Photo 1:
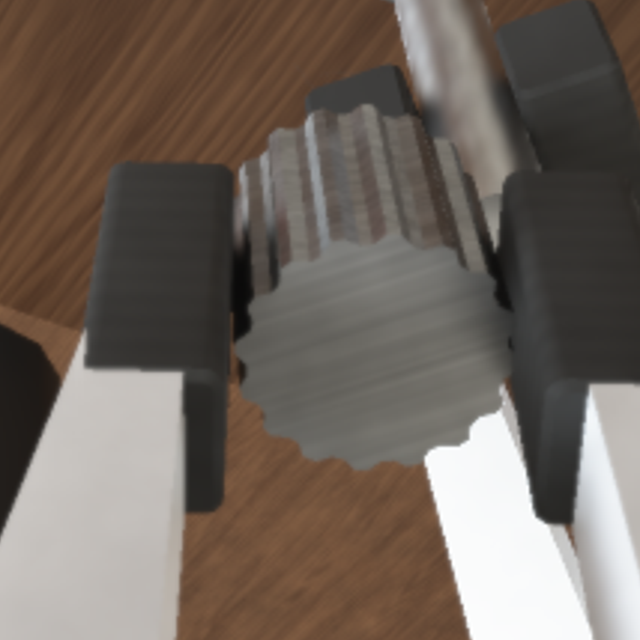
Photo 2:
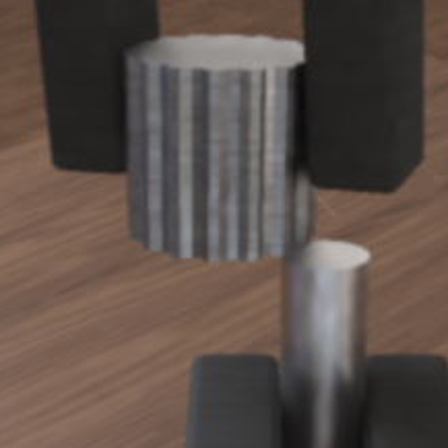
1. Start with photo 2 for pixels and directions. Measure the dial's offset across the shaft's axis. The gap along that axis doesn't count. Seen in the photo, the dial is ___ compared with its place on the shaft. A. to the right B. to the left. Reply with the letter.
B
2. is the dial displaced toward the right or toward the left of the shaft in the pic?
toward the left
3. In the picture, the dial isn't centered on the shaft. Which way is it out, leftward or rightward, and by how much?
Leftward, 8.8 mm
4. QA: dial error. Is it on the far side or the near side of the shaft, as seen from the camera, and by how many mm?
Far side, 5.5 mm
